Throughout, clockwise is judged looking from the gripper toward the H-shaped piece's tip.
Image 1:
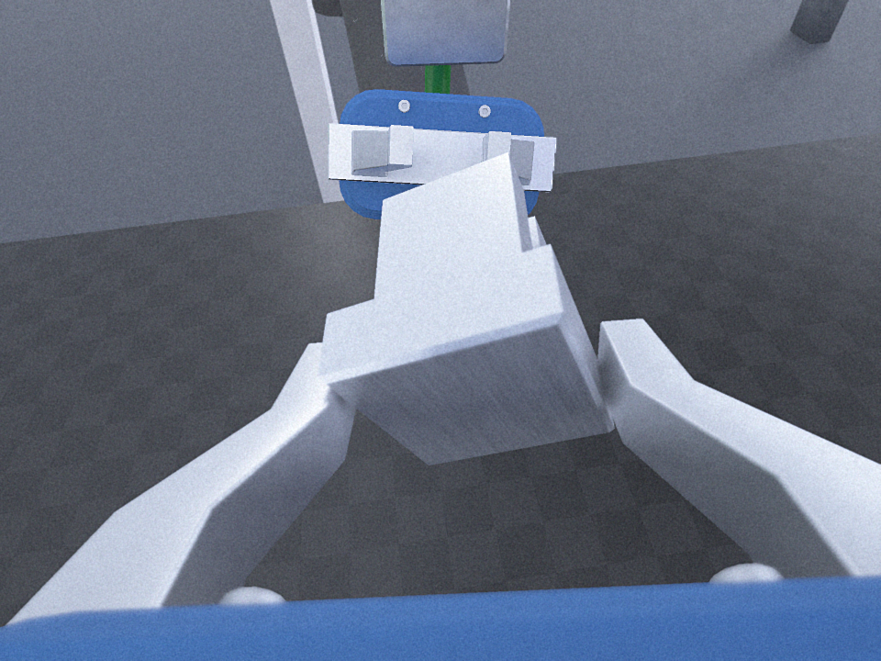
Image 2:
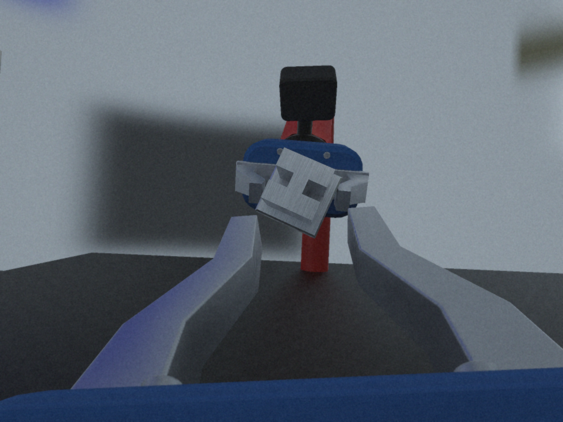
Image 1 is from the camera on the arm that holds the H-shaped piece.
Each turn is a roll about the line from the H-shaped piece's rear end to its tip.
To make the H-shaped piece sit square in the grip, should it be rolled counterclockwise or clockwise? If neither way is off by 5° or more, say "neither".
Clockwise
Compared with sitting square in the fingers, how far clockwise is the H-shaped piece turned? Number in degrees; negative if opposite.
-19.4
